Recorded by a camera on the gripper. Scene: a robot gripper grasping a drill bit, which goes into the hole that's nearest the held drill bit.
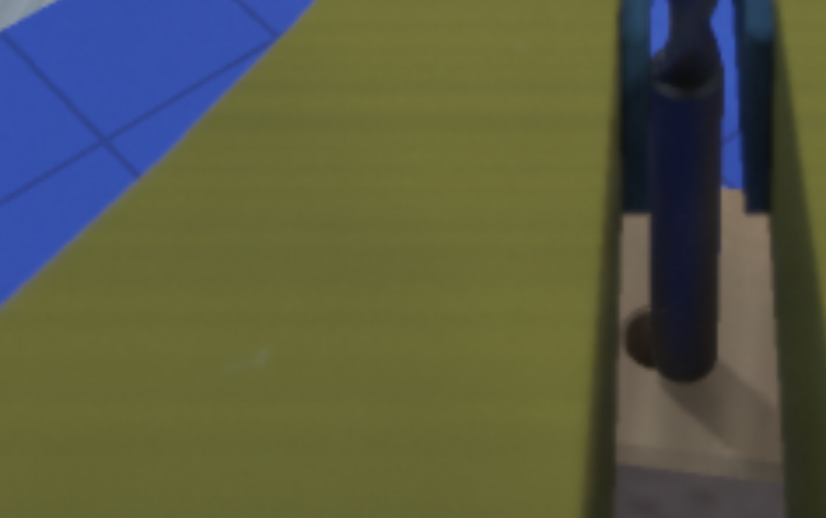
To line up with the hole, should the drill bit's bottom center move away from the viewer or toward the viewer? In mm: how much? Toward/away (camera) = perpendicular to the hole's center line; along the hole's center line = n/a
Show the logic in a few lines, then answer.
Bottom at [683, 357], hole at [659, 336]
Gap along the axis ≈ 1.2 mm
Pushed straight in, it lands at [683, 368]
Its miss has a component of 30.7 px toward the viewer
Scale that way ≈ 12.17 px/mm
Offset = 30.7 / 12.17 = 2.5 mm
Answer: 2.5 mm away

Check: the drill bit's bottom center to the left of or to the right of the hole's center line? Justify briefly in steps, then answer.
Bottom at [683, 357], hole at [659, 336]
Gap along the axis ≈ 1.2 mm
Pushed straight in, it lands at [683, 368]
Its miss has a component of 24.9 px to the right
Scale that way ≈ 14.33 px/mm
Offset = 24.9 / 14.33 = 1.7 mm
Answer: Right

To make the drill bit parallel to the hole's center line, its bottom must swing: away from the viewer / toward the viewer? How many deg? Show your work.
If it were straight, the drill bit would be seen about 36° from end-on
It's seen about 33° from end-on
Its tail end leans 36 - 33 = 3° toward the viewer, so its bottom points away from the viewer
Answer: 3 degrees toward
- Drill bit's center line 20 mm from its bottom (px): [685, 177]
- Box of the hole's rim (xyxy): [624, 307, 695, 367]
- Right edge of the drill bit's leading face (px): [710, 358]
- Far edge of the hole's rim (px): [661, 307]
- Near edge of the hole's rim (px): [658, 367]
